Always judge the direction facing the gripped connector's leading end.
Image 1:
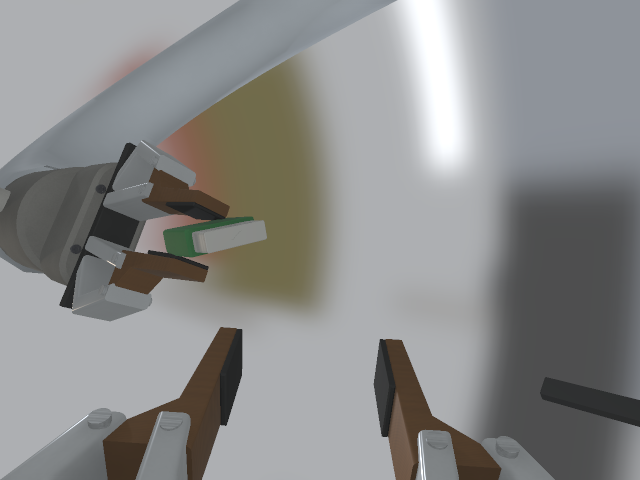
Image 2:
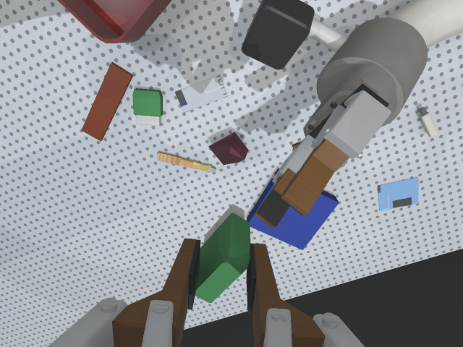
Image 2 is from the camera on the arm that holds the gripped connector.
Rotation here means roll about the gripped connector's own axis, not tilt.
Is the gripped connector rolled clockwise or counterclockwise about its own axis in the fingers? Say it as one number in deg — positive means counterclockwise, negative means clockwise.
31.9
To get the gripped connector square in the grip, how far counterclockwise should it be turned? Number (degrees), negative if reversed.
-31.9
